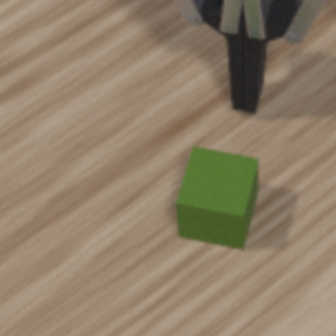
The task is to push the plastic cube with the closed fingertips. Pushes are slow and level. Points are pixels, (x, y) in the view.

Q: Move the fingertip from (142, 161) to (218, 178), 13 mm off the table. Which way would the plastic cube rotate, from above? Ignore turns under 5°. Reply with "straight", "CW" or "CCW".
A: CW
